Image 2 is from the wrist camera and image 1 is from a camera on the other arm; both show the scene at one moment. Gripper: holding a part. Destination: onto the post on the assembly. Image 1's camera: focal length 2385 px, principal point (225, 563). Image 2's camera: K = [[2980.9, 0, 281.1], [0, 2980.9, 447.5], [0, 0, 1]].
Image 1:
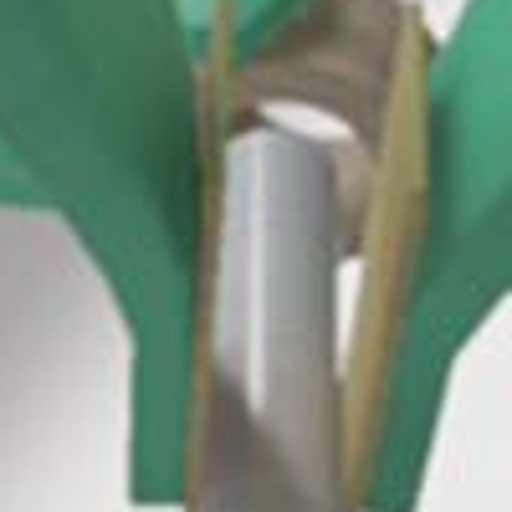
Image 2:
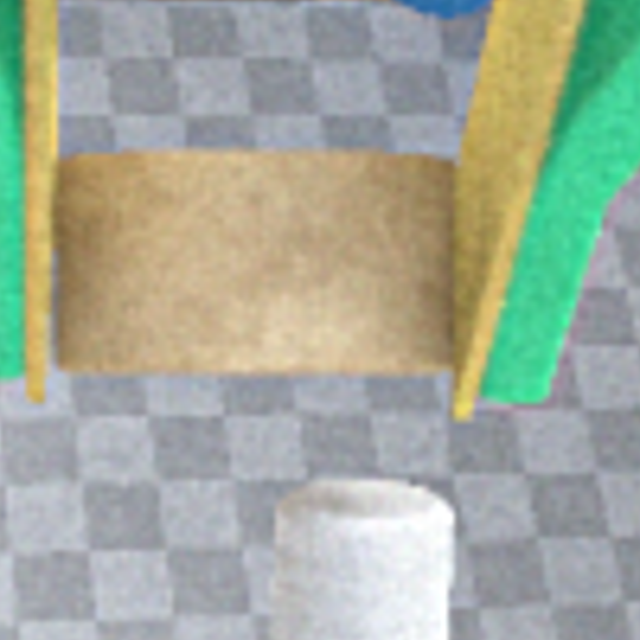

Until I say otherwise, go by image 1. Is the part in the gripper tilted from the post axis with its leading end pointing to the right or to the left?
Left

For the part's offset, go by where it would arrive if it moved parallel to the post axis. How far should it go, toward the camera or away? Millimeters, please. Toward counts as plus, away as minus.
+5 mm

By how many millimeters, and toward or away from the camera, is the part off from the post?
5 mm away from the camera.

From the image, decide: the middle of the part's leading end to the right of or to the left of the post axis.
Right

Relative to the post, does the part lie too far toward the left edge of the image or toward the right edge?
It lies too far toward the right edge.
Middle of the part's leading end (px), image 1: (290, 169)
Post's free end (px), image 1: (272, 172)
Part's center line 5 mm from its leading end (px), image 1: (305, 119)
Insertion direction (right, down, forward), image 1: [-0.02, 0.79, -0.61]
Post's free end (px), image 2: (365, 497)
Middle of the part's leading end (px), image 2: (253, 371)
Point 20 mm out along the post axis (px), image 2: (384, 67)
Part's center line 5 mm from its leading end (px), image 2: (253, 262)
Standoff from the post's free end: 6 mm
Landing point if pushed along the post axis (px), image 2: (249, 494)
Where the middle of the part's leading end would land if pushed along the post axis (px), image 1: (290, 232)
